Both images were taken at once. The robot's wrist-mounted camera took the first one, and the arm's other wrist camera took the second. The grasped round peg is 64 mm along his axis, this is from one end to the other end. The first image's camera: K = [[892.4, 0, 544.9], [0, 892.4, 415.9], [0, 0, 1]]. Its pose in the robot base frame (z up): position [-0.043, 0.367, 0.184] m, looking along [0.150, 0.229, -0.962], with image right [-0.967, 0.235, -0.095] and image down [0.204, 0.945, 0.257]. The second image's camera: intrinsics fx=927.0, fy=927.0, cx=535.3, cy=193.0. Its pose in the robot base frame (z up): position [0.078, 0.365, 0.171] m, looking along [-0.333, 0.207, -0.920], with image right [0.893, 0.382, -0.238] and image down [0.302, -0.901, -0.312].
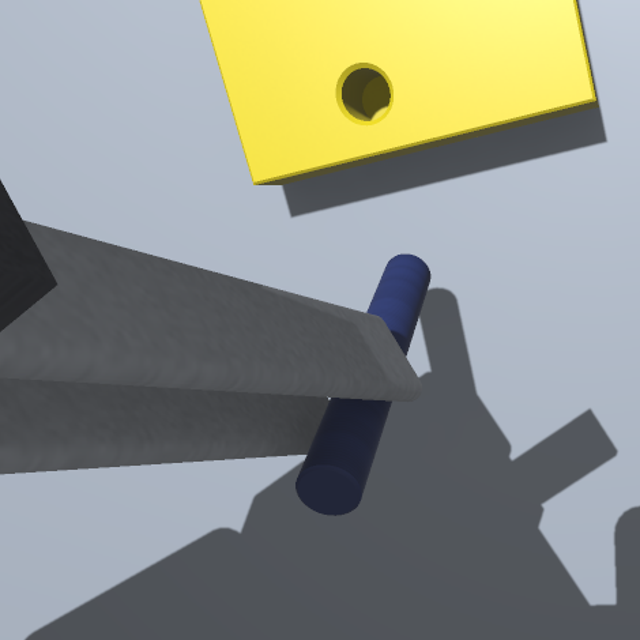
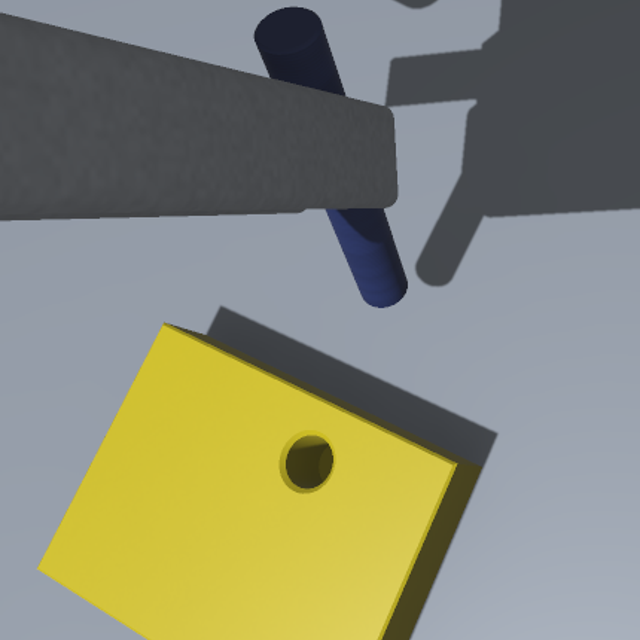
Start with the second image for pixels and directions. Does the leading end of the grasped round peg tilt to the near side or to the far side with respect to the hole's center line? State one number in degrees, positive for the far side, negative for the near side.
4
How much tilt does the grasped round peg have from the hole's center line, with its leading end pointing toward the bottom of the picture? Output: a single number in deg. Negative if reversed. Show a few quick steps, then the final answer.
Leading end at [384, 288]
50 mm back along its center line: [315, 104]
If it were straight, that would be at [239, 206]
The difference has a component of 123.5 px toward the top of the picture
At about 7.21 px/mm, that's 123.5 / 7.21 = 17.1 mm
Its back end leans asin(17.1 / 50) = 20° that way, so its leading end points toward the bottom of the picture
=> 20
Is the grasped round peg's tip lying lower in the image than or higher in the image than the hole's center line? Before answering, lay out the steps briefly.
Leading end at [384, 288], hole at [307, 461]
Gap along the axis ≈ 1.5 mm
Pushed straight in, it lands at [387, 290]
Its miss has a component of 187.7 px toward the top of the picture
Scale that way ≈ 5.7 px/mm
Offset = 187.7 / 5.7 = 32.9 mm
=> Higher
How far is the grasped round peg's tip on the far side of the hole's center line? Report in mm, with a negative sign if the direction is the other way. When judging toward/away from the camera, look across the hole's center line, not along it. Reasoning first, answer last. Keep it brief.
The second image: leading end at [384, 288], hole at [307, 461]
The first image: leading end at [408, 273], hole at [364, 94]
Let g be the gap along the axis, d the offset away from the second image's camera, and s the offset downward in the second image
s ≈ -32.9 mm
In the second image it looks -8.8 mm out along the axis: 0.46 g + 0.87 d + 0.18 s = -8.8
In the first image it looks -15.1 mm out along the axis: 0.29 g - 0.77 d + 0.56 s = -15.1
Solving: g = 1.1 mm, d = -3.9 mm
=> -3.9
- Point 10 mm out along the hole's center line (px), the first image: [347, 89]
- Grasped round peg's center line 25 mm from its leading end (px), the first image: [383, 340]
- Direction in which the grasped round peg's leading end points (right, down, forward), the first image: [0.04, -0.58, 0.82]
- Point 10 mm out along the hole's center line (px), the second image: [279, 458]
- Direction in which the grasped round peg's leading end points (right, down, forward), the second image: [0.06, 0.60, 0.80]
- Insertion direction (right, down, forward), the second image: [0.24, 0.31, 0.92]
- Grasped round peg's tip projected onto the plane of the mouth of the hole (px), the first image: [410, 273]
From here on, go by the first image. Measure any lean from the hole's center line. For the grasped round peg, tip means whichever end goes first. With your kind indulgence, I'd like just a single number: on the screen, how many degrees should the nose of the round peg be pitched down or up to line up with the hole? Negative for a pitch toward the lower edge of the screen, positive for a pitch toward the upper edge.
-20°
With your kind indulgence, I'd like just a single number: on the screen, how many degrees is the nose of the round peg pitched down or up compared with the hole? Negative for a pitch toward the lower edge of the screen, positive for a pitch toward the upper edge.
+20°
